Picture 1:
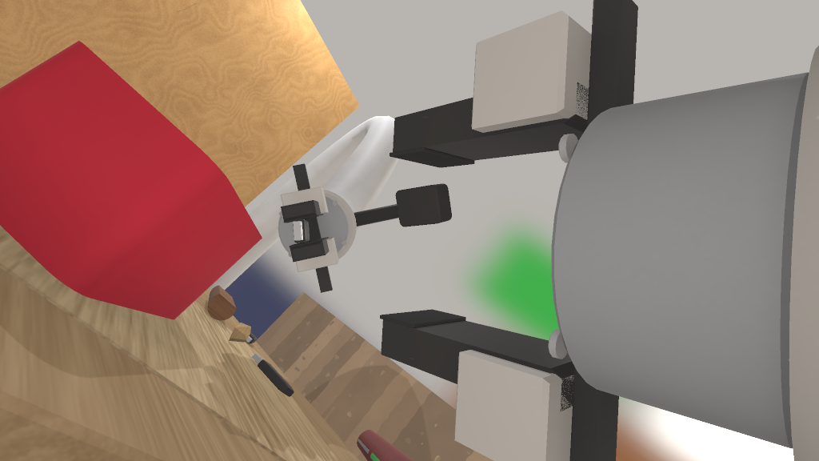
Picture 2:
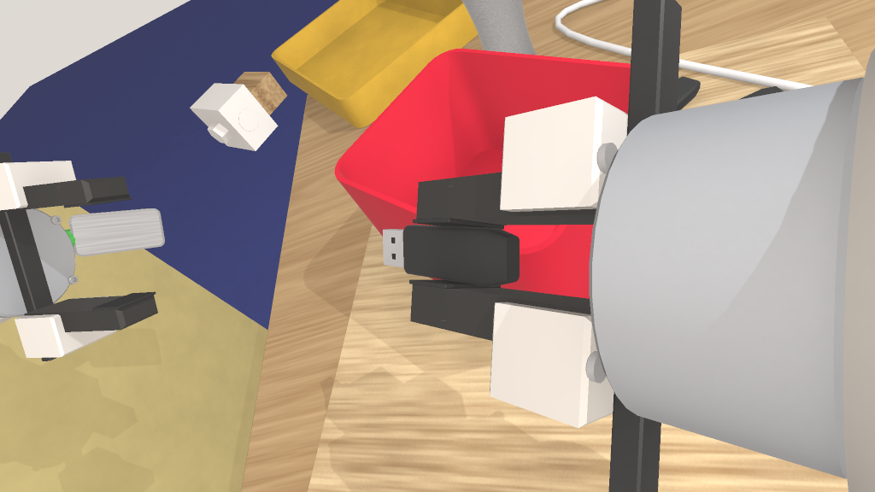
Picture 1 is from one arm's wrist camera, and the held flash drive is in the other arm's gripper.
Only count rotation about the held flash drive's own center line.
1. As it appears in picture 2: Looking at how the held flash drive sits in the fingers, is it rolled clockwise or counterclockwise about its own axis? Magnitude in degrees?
Counterclockwise, 8°
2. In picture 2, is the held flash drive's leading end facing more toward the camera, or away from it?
Away
